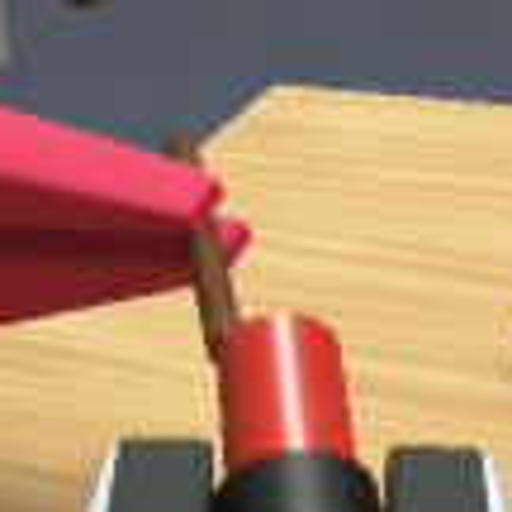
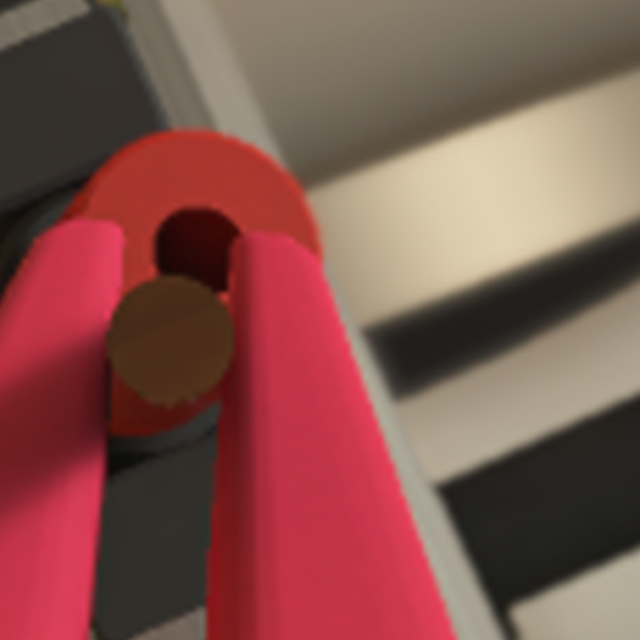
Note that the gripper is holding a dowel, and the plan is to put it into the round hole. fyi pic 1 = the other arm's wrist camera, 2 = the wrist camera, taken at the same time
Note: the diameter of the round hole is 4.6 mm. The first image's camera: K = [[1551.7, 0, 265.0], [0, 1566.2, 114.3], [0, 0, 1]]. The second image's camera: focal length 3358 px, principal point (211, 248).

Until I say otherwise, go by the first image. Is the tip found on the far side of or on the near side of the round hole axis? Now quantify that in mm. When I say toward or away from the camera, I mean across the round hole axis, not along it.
Far side, 4.2 mm
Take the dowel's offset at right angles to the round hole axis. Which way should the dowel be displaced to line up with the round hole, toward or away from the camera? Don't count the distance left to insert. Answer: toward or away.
toward
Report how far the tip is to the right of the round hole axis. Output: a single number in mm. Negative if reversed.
-5.0
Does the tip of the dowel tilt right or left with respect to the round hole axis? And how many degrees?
Right, 5 degrees
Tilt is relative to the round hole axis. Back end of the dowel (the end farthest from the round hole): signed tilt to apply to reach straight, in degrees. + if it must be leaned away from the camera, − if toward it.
-15°
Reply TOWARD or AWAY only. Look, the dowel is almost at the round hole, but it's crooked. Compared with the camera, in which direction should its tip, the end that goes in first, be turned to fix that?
AWAY
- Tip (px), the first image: (227, 350)
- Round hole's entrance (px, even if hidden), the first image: (277, 350)
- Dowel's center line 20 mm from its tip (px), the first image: (203, 244)
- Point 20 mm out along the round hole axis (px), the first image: (261, 201)
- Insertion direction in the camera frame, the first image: [0.08, 0.68, -0.73]
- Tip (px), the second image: (168, 361)
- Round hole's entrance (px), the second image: (199, 252)
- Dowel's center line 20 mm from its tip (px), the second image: (169, 352)
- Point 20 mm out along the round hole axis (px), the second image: (306, 149)
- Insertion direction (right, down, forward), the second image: [-0.23, 0.22, 0.95]
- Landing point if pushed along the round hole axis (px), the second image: (150, 376)
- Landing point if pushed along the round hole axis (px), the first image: (230, 381)
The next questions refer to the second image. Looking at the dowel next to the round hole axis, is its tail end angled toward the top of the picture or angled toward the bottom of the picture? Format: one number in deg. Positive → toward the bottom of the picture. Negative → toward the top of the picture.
10
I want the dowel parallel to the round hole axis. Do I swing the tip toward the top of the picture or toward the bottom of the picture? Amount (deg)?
Down, 10 degrees
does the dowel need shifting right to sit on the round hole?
yes
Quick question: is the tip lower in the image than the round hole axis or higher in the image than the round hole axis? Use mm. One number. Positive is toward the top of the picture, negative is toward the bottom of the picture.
-6.1
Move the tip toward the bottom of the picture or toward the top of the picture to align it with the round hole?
Up
